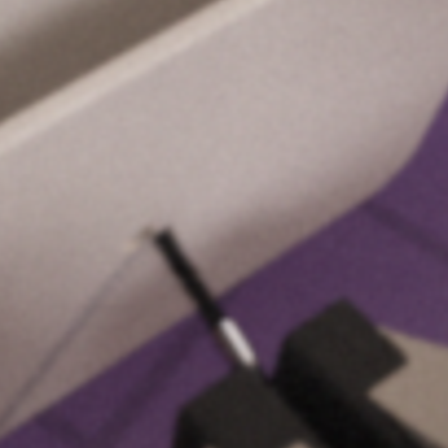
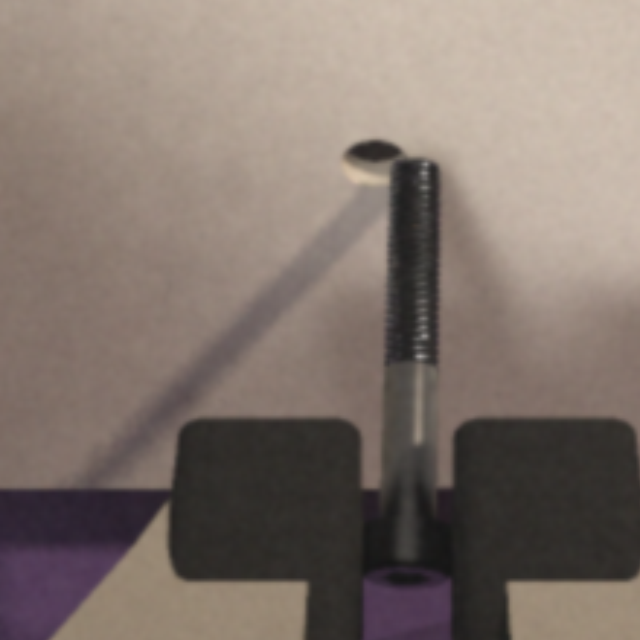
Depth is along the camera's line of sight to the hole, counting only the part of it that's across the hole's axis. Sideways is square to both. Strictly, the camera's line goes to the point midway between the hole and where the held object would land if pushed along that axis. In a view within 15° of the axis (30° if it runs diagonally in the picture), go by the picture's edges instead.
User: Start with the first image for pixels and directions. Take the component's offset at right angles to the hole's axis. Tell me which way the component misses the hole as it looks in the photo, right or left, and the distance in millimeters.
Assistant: Right, 2 millimeters

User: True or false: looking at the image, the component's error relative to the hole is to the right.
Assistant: True

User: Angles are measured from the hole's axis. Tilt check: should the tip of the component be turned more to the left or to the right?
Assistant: left

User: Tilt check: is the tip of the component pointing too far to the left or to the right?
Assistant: right

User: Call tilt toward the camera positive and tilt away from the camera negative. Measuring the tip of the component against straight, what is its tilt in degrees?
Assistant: +15°

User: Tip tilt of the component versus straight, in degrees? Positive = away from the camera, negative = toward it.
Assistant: -15°
